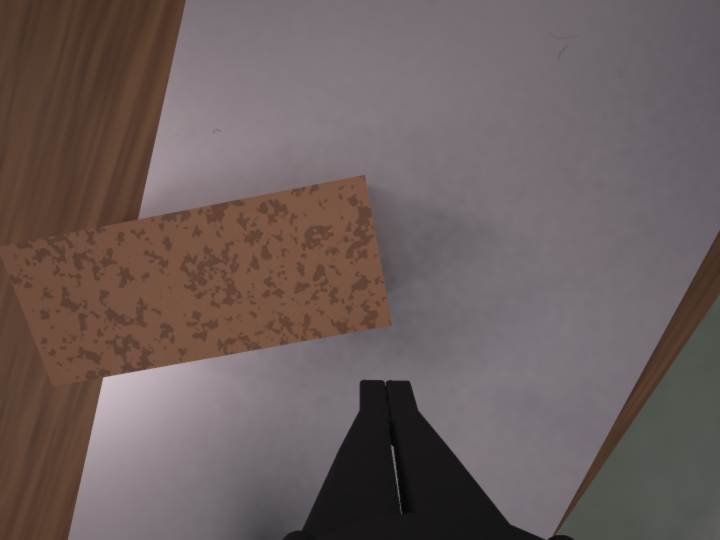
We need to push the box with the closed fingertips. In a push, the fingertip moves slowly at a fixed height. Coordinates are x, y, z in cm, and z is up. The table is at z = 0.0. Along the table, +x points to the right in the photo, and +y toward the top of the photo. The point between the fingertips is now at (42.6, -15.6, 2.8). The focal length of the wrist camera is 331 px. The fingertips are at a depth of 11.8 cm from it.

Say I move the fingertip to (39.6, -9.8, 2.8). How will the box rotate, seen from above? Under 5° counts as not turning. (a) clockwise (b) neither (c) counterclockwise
c

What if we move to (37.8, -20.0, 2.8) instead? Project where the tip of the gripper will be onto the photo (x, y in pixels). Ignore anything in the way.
(256, 496)

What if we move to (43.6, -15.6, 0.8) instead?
(404, 364)
